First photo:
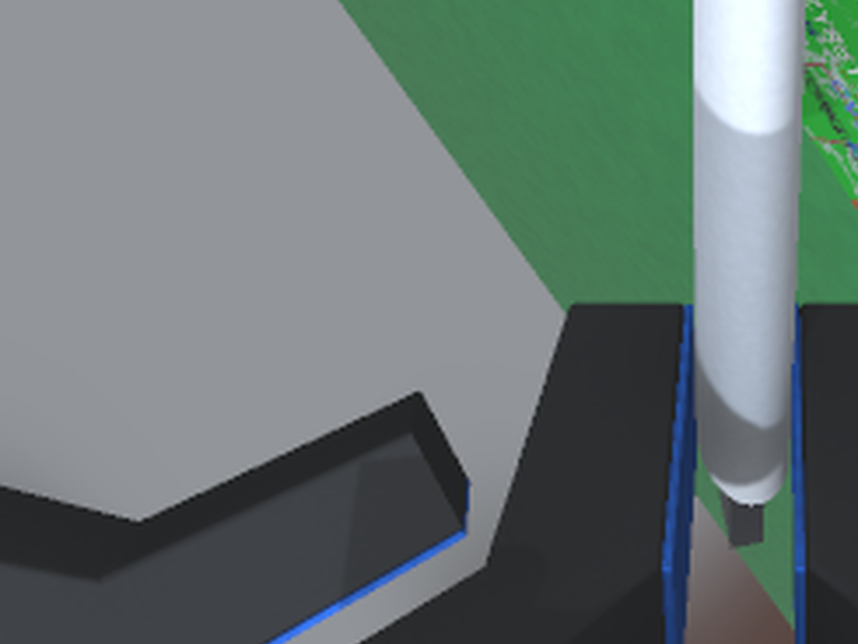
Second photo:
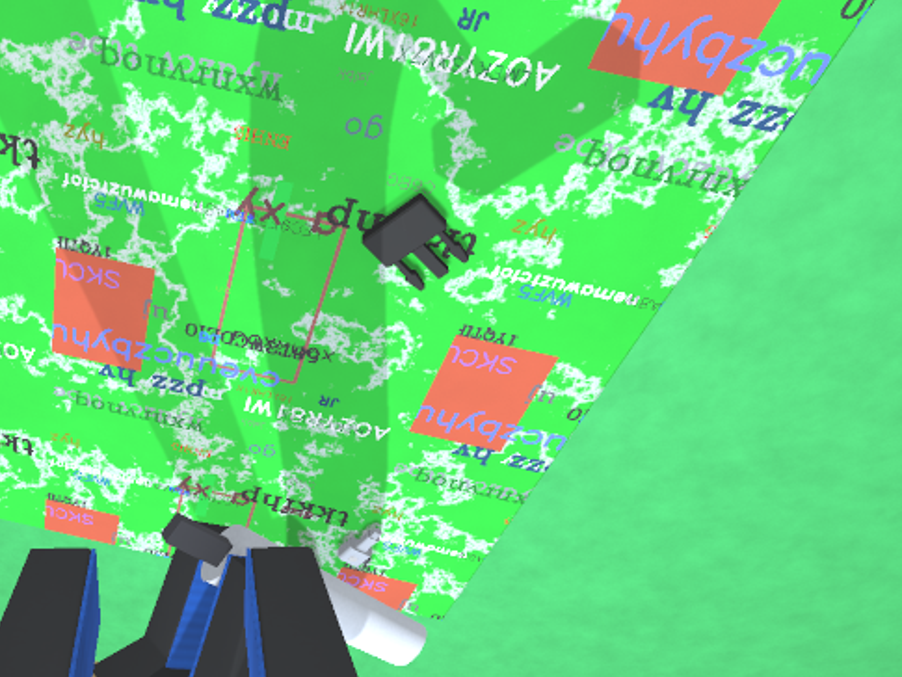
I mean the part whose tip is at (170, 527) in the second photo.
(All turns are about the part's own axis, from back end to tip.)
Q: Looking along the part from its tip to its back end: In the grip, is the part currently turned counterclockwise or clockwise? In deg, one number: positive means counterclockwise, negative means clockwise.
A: -12
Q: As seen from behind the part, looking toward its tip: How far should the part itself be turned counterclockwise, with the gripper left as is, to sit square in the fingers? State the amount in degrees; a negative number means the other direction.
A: -12
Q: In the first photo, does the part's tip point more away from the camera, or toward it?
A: away
